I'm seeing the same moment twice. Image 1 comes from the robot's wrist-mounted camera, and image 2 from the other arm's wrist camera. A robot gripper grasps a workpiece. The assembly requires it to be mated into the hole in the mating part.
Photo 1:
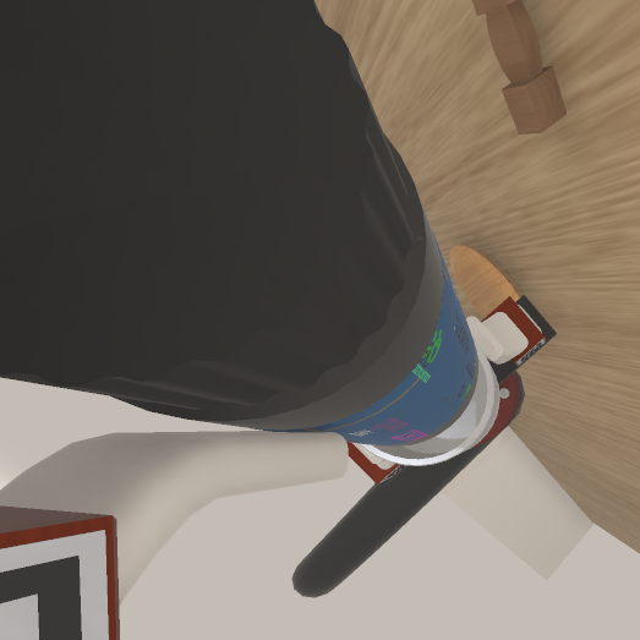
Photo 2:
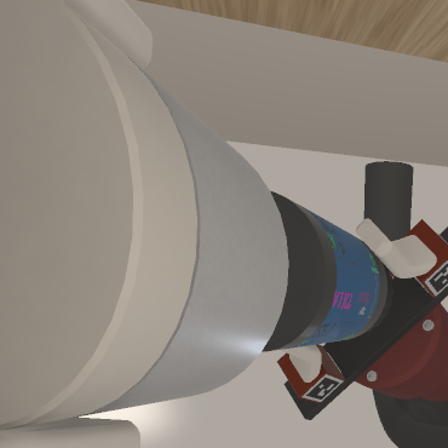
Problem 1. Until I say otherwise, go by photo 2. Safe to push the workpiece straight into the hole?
Not yet. Tilt the workpiece's tail end 5.1 degrees down in the image and 3.1 degrees away from the camera, pivoting on its leading end. Shift the workpiece 4.1 mm down in the image. Then guide it straight in.
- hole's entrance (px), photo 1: (415, 389)
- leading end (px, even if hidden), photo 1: (396, 367)
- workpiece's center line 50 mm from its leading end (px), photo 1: (284, 278)
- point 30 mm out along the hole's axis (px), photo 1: (384, 379)
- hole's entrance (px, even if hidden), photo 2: (168, 267)
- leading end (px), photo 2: (248, 272)
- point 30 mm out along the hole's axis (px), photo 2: (249, 289)
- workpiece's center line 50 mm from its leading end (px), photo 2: (326, 286)
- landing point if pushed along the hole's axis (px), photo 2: (173, 246)
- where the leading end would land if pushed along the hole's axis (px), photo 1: (422, 378)

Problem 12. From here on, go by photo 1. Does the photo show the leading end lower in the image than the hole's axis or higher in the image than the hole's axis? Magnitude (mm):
higher, 3.5 mm

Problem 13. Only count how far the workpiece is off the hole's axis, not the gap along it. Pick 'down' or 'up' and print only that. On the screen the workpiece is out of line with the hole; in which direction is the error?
up
